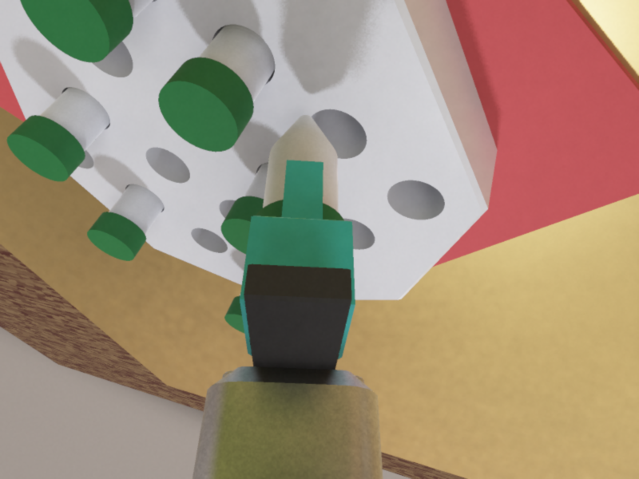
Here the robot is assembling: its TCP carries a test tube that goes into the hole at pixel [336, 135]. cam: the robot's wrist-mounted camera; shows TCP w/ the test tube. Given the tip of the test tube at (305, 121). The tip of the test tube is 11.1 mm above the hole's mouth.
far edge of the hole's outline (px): (326, 154)
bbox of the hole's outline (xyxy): [307, 109, 366, 158]
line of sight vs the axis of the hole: 44°
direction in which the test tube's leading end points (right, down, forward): [0.02, -0.79, 0.61]
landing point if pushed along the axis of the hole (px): (315, 102)
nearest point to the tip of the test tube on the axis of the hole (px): (328, 153)
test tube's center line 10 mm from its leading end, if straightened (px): (296, 139)
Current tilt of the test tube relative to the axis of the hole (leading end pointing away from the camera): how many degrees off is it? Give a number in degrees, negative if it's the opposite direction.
9
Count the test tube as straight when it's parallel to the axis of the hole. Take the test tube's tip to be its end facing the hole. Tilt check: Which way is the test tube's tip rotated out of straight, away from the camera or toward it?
The tip is rotated 9° away from the camera.
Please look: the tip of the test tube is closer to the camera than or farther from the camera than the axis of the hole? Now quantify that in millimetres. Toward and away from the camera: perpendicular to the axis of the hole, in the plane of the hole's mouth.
9.8 mm closer
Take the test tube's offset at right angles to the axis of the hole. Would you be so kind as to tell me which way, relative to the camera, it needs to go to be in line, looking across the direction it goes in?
Away from the camera
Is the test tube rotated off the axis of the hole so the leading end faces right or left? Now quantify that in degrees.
16° left
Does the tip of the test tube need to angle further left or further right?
Further right
